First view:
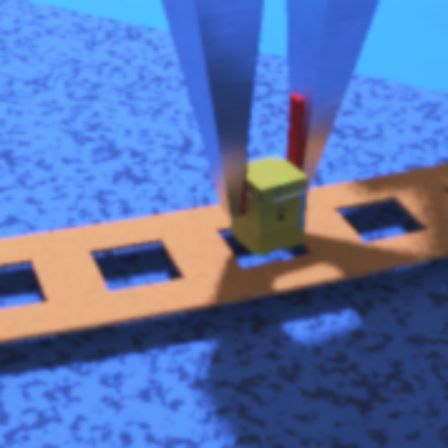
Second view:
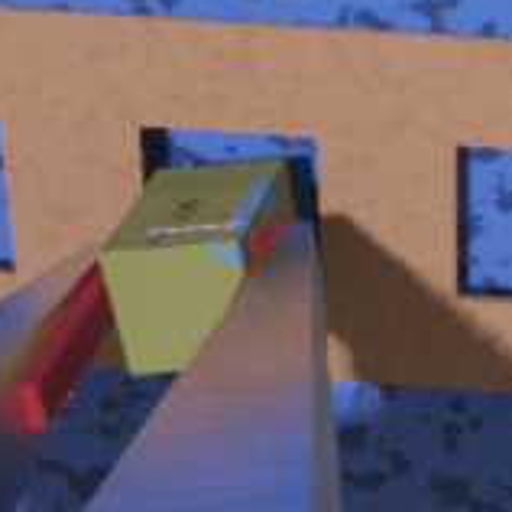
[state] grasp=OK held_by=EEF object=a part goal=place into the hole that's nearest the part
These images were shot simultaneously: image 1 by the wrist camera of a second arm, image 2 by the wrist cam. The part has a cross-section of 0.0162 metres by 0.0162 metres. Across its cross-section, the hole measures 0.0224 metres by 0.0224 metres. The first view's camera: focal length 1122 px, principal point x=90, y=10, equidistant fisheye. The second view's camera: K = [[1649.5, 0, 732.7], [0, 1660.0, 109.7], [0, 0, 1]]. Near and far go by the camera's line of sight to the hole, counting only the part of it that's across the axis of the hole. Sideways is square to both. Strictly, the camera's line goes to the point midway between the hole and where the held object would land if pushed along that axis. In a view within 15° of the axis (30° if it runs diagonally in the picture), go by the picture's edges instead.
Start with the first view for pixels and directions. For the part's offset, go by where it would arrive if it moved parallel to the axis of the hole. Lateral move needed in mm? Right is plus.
-0.8 mm

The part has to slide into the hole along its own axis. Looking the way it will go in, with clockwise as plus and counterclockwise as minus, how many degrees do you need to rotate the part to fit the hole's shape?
+9°

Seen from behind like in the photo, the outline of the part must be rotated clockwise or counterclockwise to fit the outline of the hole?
clockwise

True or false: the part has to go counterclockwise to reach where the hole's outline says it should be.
False.
